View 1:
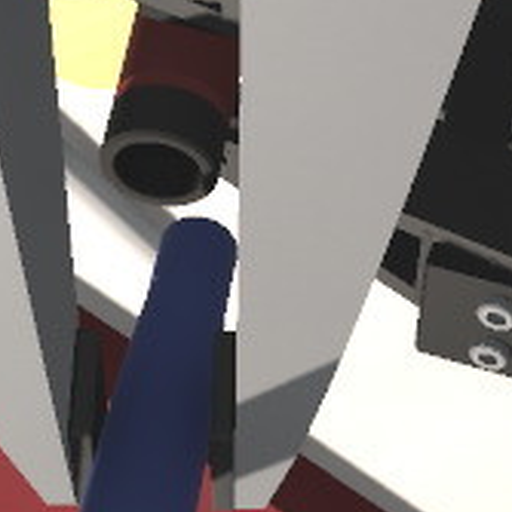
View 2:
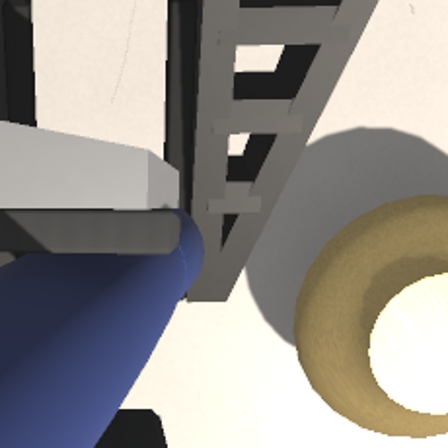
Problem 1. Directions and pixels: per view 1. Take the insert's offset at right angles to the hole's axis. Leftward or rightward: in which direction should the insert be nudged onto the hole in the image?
Leftward
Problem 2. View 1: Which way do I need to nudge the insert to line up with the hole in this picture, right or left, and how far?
Left, 5.7 mm
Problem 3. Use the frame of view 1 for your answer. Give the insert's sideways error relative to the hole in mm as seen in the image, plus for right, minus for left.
+5.7 mm
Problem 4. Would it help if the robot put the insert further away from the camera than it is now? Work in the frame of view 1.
No
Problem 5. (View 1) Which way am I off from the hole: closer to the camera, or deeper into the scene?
Deeper into the scene.
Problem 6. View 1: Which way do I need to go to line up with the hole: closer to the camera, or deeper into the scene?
Closer to the camera.
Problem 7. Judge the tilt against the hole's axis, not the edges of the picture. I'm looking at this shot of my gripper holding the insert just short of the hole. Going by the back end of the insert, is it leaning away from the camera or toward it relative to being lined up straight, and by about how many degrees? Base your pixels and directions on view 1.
Toward the camera, 14.5°
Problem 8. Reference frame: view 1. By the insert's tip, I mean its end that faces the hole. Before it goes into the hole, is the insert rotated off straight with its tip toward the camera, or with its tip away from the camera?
It's rotated with its tip away from the camera.
